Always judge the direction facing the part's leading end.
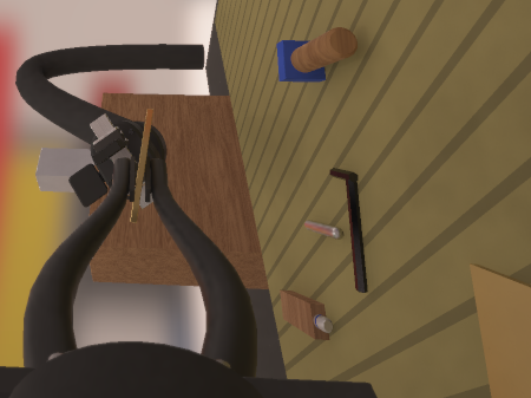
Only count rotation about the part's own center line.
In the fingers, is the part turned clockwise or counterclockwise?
counterclockwise

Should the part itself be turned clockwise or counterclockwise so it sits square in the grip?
clockwise

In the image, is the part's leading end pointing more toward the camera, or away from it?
away
